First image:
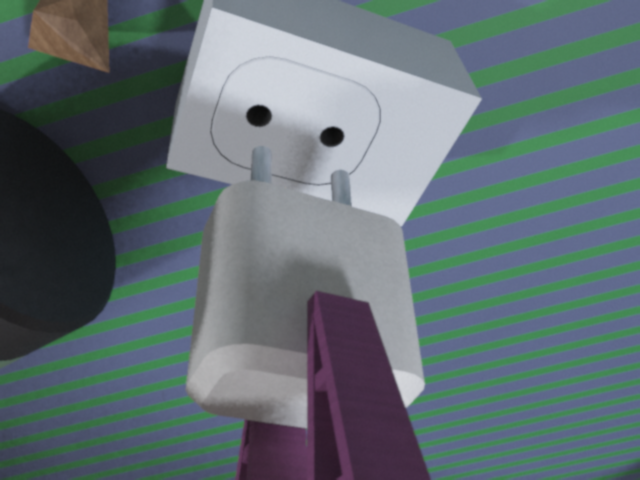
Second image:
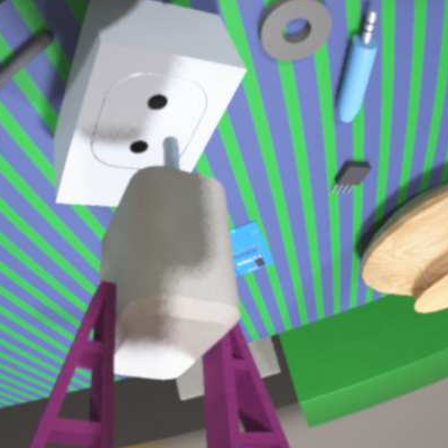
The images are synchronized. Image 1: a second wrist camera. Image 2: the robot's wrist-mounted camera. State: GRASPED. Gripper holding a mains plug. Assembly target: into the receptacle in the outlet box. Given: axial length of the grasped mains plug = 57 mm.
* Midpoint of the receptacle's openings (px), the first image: x=296, y=126
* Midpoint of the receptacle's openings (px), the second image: x=148, y=125
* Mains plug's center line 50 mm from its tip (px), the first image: x=305, y=366
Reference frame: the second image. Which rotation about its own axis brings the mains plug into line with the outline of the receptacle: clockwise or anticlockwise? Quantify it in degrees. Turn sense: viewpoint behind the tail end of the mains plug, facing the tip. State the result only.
Anticlockwise, 2°
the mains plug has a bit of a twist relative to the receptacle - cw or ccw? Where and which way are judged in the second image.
cw
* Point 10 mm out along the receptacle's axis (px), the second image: x=153, y=148
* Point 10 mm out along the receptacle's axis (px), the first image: x=299, y=150
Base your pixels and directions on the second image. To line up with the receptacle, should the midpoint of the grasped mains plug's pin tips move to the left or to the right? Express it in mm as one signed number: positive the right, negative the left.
-0.5
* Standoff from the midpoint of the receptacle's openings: 15.9 mm
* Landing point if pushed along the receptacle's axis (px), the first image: x=297, y=124
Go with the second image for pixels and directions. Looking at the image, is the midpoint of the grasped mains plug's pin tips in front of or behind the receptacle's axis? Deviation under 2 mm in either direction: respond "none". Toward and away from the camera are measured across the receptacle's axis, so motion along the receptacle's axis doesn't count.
none
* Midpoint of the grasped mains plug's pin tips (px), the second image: x=158, y=163
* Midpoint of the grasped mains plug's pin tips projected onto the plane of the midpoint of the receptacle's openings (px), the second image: x=149, y=125
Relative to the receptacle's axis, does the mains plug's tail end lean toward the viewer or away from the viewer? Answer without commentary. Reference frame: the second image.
Toward
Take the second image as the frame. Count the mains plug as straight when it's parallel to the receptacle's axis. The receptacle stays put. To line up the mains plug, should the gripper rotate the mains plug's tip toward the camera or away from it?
Rotate the tip 4° toward the camera.
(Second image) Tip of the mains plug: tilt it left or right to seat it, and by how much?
Left by 8°
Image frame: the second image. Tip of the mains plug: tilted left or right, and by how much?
Right by 8°
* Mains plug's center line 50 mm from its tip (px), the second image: x=161, y=322
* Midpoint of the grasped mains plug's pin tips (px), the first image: x=301, y=163
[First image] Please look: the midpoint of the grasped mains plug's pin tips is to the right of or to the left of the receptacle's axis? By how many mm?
Right, 0.3 mm
